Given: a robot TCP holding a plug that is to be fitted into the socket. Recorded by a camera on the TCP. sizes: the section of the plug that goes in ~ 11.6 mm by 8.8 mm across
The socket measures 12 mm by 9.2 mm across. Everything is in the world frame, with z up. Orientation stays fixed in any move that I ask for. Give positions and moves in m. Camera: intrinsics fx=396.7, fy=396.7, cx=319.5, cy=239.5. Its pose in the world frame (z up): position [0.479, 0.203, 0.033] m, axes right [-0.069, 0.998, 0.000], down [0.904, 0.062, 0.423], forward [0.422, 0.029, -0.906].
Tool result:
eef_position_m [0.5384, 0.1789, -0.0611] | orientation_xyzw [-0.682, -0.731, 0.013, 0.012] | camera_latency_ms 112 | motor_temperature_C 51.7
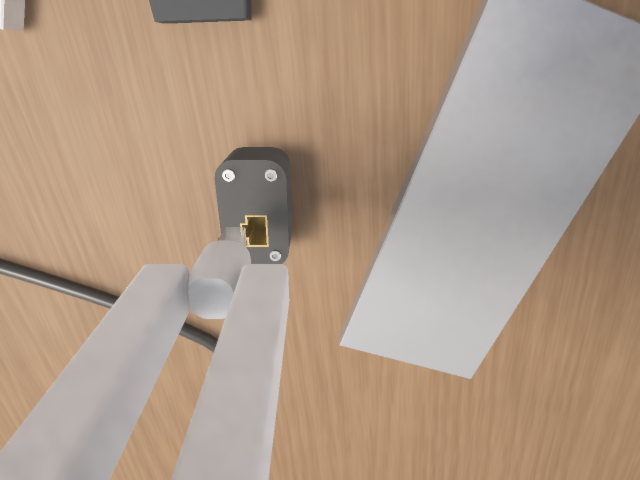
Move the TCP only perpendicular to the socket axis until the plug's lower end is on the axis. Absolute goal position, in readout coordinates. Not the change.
[0.5430, 0.1829, -0.0611]
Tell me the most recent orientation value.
[-0.682, -0.731, 0.013, 0.012]
